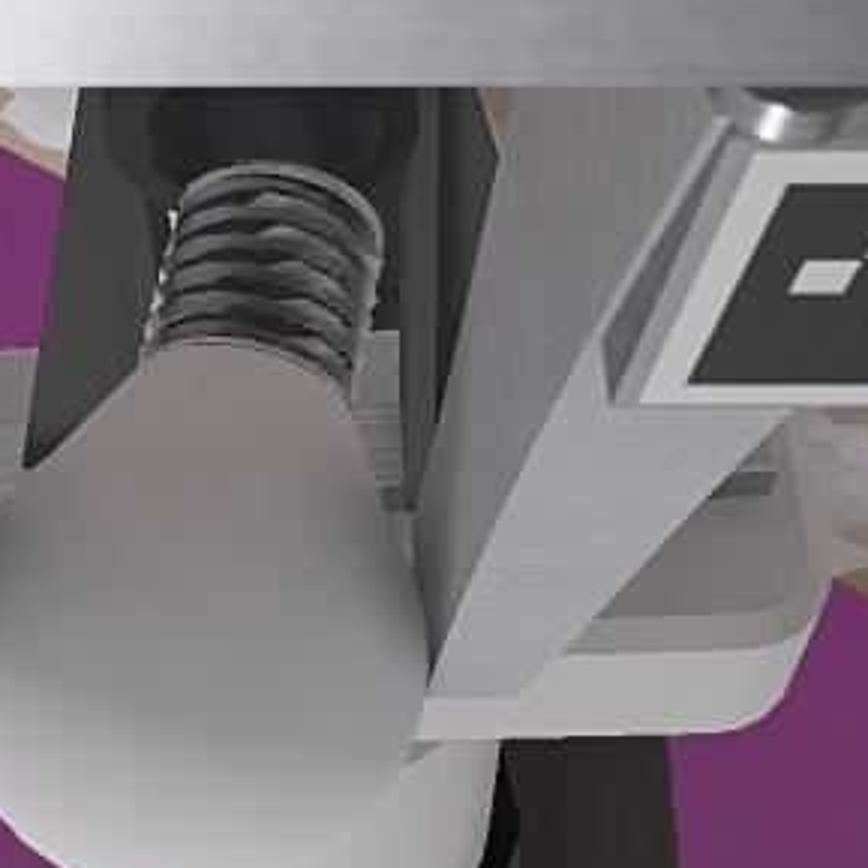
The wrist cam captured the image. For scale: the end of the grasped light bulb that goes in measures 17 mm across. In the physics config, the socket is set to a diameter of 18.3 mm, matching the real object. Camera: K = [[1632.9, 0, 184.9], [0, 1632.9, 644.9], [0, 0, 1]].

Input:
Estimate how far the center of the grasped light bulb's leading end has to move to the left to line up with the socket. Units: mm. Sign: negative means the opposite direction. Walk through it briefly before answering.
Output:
Leading end at (282, 223), socket at (261, 138)
Gap along the axis ≈ 4.8 mm
Pushed straight in, it lands at (281, 172)
Its miss has a component of 19.2 px to the right
Scale that way ≈ 12.75 px/mm
Offset = 19.2 / 12.75 = 1.5 mm
=> 1.5
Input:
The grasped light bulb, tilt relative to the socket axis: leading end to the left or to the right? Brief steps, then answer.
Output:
Leading end at (282, 223)
50 mm back along its center line: (147, 827)
If it were straight, that would be at (292, 845)
The difference has a component of 144.2 px to the left
At about 14.74 px/mm, that's 144.2 / 14.74 = 9.8 mm
Its rear end leans asin(9.8 / 50) = 11° that way, so its leading end points to the right
=> right
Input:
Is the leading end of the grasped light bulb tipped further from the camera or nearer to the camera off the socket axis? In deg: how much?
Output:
further, 2°
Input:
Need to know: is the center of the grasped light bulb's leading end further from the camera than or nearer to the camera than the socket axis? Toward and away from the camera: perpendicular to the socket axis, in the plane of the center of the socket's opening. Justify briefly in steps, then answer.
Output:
Leading end at (282, 223), socket at (261, 138)
Gap along the axis ≈ 4.8 mm
Pushed straight in, it lands at (281, 172)
Its miss has a component of 34.3 px further from the camera
Scale that way ≈ 8.05 px/mm
Offset = 34.3 / 8.05 = 4.3 mm
=> further
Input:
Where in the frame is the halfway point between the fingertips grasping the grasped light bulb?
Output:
(185, 613)
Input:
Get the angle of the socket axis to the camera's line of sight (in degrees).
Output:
52°
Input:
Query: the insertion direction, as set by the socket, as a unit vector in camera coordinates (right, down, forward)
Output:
[0.01, -0.94, 0.35]
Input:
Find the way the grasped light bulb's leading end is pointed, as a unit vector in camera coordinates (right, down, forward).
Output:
[0.20, -0.91, 0.36]
